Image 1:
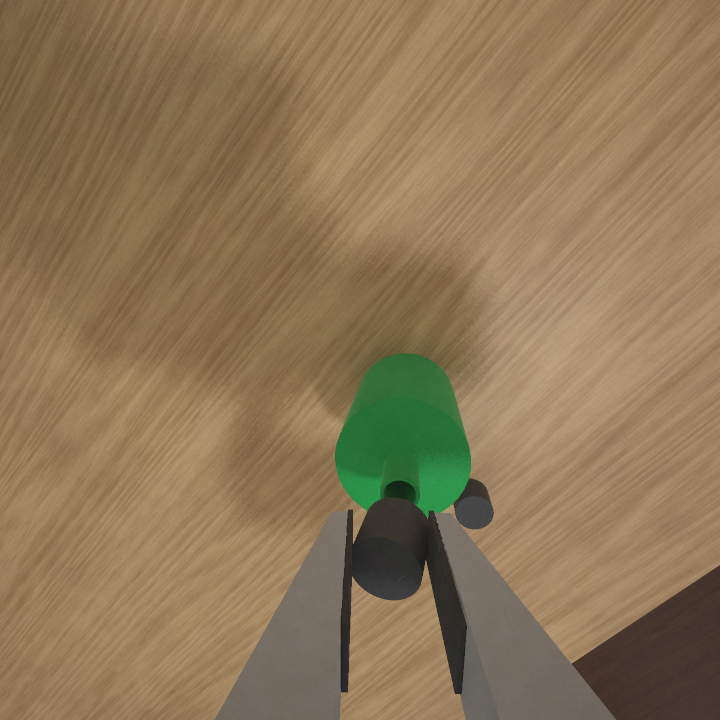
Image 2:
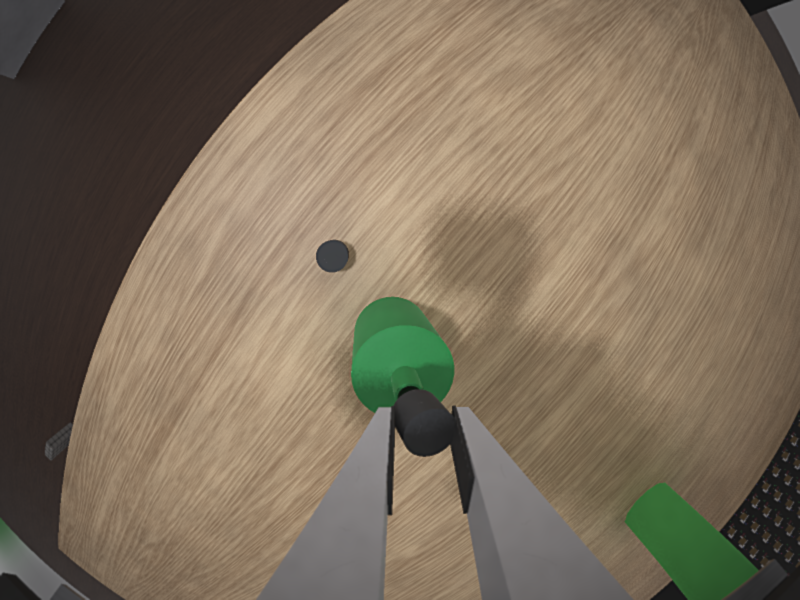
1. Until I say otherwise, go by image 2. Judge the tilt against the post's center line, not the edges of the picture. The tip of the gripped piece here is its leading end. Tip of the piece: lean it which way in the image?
Right

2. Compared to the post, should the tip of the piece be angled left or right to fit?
Right.

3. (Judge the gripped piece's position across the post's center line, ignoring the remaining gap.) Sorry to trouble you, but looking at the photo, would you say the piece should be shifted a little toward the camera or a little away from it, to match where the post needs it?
away

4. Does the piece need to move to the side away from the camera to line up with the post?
Yes
